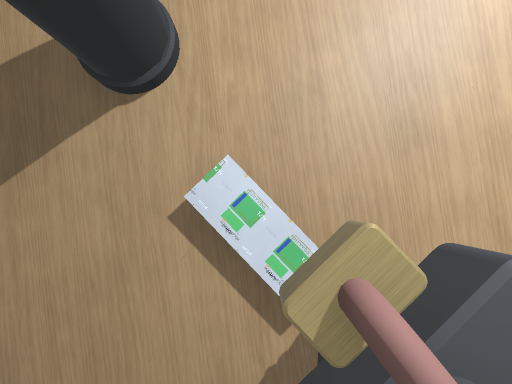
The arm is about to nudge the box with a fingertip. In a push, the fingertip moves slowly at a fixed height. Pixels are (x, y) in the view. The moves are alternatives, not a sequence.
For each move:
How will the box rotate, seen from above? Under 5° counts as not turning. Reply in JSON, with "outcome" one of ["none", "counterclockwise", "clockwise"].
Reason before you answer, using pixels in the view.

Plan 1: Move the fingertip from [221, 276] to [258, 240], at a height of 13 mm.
Center of mass: [263, 234]
The line of the push goes through the center of mass.
That leaves almost no lever to turn it.
Answer: {"outcome": "none"}

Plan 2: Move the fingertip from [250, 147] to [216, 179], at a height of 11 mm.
Center of mass: [263, 234]
Looking along the push, its line passes 64 mm right of the center of mass.
Pushing on the right turns it counterclockwise.
Answer: {"outcome": "counterclockwise"}

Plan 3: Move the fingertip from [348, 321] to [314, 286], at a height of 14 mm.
Center of mass: [263, 234]
Looking along the push, its line passes 1 mm right of the center of mass.
That leaves almost no lever to turn it.
Answer: {"outcome": "none"}
